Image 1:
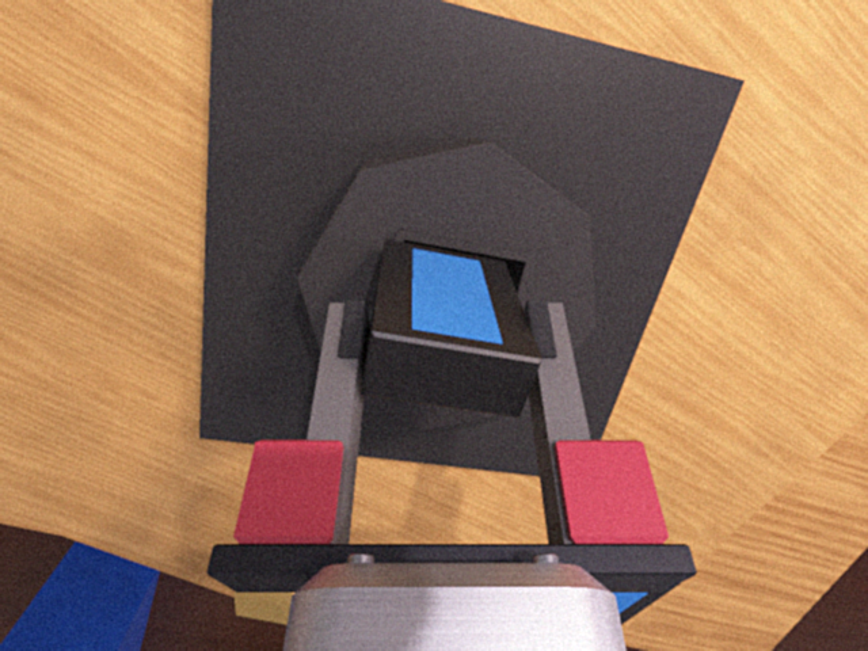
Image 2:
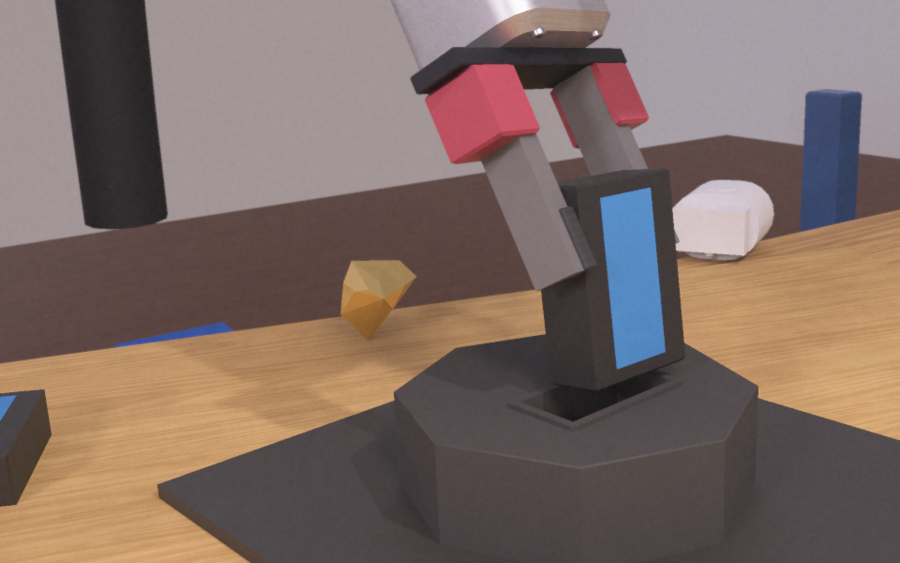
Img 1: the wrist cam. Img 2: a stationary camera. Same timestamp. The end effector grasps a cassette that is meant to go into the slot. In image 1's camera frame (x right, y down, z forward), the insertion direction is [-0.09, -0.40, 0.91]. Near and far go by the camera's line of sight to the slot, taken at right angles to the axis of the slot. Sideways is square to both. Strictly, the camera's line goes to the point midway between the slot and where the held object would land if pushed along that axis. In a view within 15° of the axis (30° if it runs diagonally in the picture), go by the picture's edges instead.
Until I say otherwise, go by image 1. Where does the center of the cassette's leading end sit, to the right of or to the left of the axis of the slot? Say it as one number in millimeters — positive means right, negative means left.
-6.0
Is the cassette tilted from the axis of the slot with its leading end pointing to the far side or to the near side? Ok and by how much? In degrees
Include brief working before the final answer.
If it were straight, the cassette would be seen about 18° from end-on
It's seen about 25° from end-on
Its tail end leans 25 - 18 = 7° to the far side, so its leading end points to the near side
Answer: Near side, 7 deg
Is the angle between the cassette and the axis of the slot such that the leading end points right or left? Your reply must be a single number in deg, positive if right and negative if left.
+5
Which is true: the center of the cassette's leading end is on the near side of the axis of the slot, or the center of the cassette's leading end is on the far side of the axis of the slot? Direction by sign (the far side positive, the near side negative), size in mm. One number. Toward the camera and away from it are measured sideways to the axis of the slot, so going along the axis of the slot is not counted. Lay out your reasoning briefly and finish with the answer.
Image 1: leading end at [439, 274], slot at [459, 280]
Image 2: leading end at [619, 372], slot at [596, 390]
Let g be the gap along the axis, d the offset away from image 1's camera, and s the offset to the right in image 1
s ≈ -6.0 mm
In image 1 it looks -4.8 mm out along the axis: 0.33 g + 0.94 d + 0.05 s = -4.8
In image 2 it looks 5.9 mm out along the axis: 0.93 g + 0.06 d - 0.36 s = 5.9
Solving: g = 4.4 mm, d = -6.3 mm
Answer: -6.3
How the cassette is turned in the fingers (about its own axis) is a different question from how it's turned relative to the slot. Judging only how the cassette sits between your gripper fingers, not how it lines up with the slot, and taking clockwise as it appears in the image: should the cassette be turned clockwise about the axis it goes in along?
No
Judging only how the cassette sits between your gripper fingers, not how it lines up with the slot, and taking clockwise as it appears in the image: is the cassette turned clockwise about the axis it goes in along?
Yes
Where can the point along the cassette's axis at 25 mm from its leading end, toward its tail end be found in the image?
[443, 307]
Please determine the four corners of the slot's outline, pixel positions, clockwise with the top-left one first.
[403, 239], [526, 261], [510, 317], [392, 298]
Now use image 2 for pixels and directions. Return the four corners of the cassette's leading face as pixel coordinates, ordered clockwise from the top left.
[555, 385], [640, 355], [681, 360], [596, 392]
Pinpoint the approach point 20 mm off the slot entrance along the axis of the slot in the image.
[596, 331]
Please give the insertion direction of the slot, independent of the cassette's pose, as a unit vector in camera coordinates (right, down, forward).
[0.05, 0.96, 0.27]
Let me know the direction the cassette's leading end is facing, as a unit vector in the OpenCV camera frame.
[0.12, 0.98, 0.15]
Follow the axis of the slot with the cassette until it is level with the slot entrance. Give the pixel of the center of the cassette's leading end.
[619, 385]
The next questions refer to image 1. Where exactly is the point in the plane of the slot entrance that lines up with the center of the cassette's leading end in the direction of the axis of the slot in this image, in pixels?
[438, 270]
